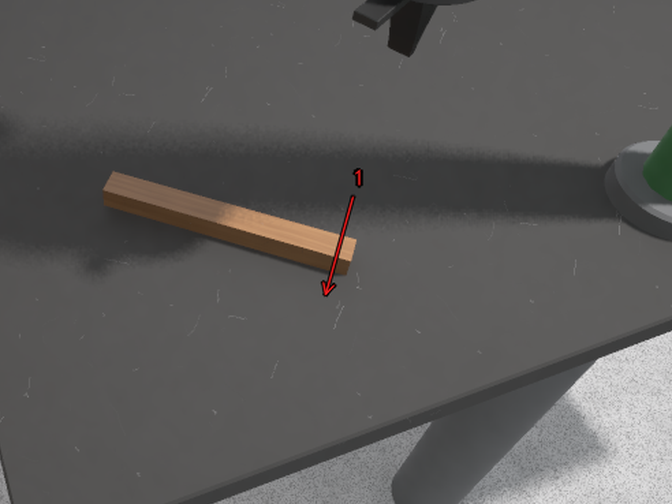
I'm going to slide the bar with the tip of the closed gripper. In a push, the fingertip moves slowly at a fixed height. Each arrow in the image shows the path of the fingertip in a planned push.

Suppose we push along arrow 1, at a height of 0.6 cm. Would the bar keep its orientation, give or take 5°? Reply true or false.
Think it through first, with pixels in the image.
The push goes from (353, 196) to (325, 294).
In the image, it goes mostly down.
The center of mass is at (225, 221).
The push's line passes right of the center of mass.
Pushing down, right of the center of mass, turns it clockwise.
Answer: false
